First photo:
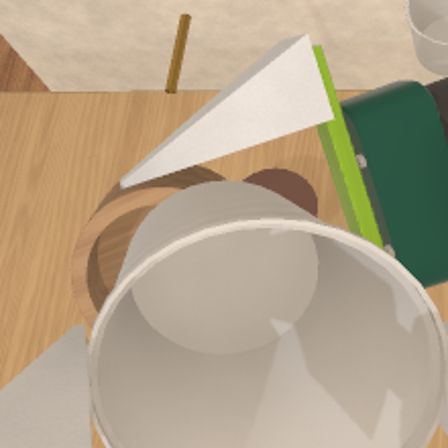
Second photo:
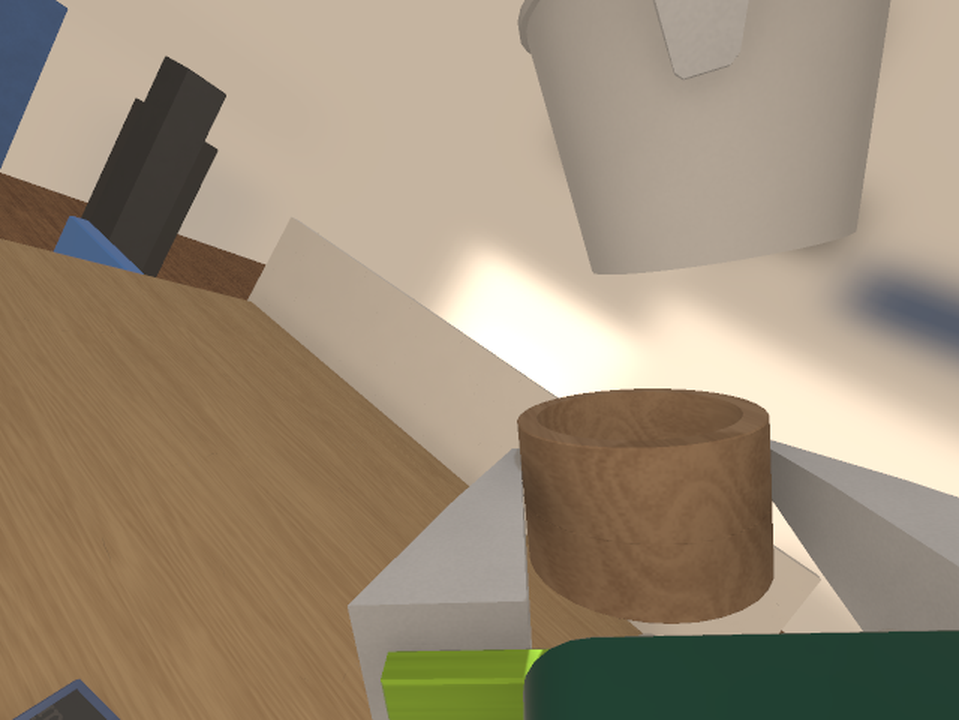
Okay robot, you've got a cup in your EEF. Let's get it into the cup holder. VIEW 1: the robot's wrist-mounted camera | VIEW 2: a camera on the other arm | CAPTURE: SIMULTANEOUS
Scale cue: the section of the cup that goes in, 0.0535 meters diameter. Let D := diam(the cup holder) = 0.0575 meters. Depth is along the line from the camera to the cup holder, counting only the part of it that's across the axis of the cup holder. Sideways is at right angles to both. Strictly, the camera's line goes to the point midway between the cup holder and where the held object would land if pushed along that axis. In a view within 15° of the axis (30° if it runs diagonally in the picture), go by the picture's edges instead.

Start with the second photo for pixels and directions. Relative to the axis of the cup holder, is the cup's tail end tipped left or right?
Left
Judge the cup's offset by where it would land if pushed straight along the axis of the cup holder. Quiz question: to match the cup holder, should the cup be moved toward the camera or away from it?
Away from it
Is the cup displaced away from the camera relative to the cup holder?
No
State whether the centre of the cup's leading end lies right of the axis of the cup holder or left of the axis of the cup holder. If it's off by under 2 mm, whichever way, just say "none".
Right
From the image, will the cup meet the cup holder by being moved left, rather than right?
Yes
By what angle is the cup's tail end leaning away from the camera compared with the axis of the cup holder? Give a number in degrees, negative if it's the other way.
-8
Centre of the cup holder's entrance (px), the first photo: [164, 281]
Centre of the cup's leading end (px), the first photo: [221, 271]
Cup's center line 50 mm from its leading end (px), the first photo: [255, 369]
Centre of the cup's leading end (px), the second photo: [709, 251]
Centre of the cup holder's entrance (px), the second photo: [633, 411]
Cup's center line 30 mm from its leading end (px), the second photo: [698, 112]
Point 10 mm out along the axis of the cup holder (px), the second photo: [631, 378]
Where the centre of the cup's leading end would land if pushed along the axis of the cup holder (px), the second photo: [717, 431]
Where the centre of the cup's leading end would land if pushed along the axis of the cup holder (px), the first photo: [222, 226]
